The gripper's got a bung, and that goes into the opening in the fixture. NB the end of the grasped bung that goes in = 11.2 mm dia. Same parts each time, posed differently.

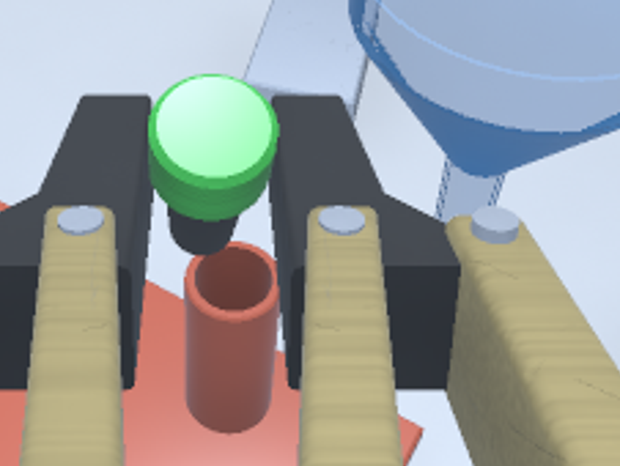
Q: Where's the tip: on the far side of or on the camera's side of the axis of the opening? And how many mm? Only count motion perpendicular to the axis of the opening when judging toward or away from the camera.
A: far side, 0.2 mm
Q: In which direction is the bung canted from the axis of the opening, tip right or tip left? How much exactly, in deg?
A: left, 3°
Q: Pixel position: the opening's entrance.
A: x=233, y=278
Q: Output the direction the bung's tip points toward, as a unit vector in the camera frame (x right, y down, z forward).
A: [-0.06, 0.54, 0.84]

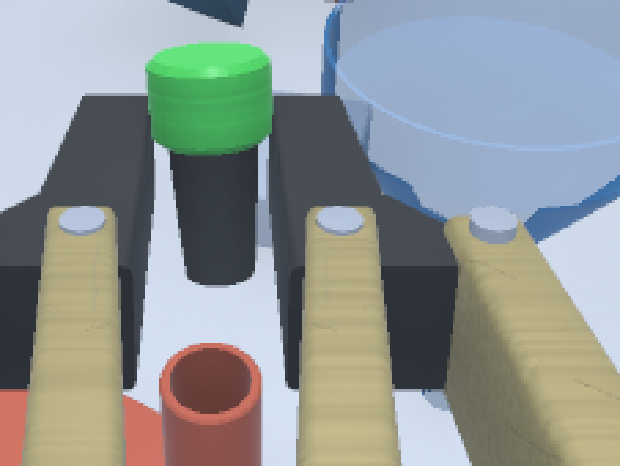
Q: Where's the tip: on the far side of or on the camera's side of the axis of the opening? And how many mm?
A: 0.0 mm
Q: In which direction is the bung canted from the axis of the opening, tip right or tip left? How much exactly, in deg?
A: right, 2°
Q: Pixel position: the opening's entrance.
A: x=210, y=379
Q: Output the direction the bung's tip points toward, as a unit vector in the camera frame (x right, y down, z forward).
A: [0.06, 0.97, 0.23]

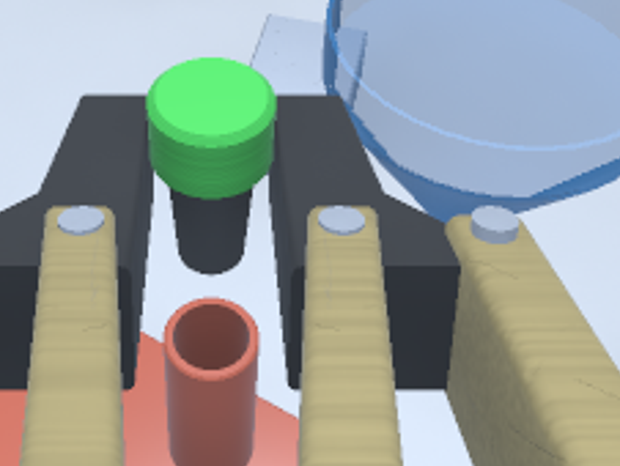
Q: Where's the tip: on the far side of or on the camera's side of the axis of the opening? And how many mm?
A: 0.0 mm
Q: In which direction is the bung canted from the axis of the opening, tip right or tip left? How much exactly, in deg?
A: 0°
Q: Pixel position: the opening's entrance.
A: x=211, y=336
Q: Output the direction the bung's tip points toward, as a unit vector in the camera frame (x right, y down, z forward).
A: [0.00, 0.75, 0.66]
